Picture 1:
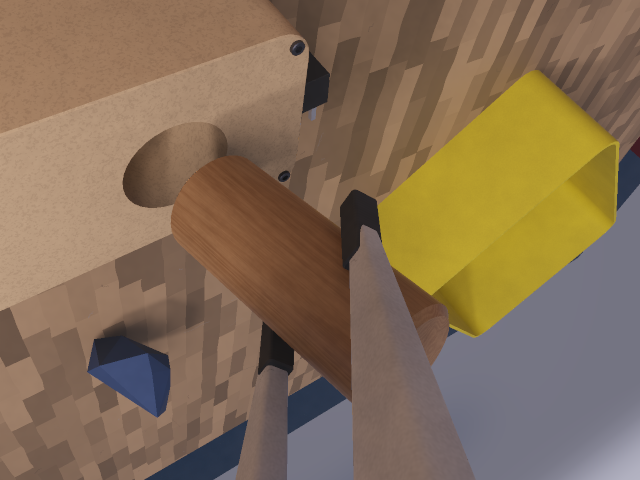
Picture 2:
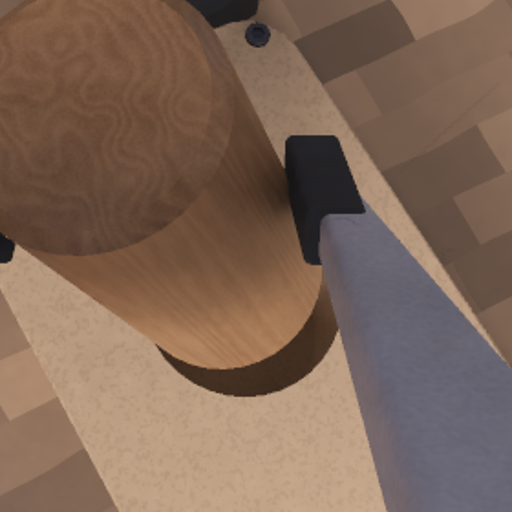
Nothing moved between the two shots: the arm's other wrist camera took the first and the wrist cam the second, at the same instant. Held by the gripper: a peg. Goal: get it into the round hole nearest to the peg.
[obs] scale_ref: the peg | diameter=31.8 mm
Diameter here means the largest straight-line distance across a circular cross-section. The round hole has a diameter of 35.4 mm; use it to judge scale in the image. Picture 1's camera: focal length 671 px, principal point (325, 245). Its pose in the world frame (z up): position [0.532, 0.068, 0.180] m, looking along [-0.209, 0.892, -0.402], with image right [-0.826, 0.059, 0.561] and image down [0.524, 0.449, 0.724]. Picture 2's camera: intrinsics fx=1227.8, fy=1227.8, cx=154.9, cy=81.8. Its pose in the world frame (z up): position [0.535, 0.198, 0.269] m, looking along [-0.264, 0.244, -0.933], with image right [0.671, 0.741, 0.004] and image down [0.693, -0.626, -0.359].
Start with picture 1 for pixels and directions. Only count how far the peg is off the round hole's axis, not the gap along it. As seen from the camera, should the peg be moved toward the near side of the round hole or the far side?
far
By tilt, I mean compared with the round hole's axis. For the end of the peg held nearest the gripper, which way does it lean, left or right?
right
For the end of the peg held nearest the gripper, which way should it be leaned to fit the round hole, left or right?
left
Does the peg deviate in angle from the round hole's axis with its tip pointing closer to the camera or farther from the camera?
Farther
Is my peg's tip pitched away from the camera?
Yes.
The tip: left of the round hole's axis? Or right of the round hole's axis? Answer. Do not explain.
Right
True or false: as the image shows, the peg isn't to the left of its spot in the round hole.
True
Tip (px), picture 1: (213, 200)
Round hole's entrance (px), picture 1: (177, 166)
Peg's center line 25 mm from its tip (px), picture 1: (267, 246)
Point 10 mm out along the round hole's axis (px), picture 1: (192, 189)
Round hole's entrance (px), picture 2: (242, 294)
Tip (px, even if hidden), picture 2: (225, 271)
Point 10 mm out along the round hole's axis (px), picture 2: (246, 282)
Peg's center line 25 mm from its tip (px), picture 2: (191, 231)
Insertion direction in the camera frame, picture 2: [0.00, 0.36, 0.93]
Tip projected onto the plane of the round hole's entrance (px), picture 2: (219, 294)
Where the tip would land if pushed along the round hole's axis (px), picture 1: (182, 156)
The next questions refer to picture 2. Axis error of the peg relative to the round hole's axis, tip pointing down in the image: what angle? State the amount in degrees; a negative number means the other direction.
1.1
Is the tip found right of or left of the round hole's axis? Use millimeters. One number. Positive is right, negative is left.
-4
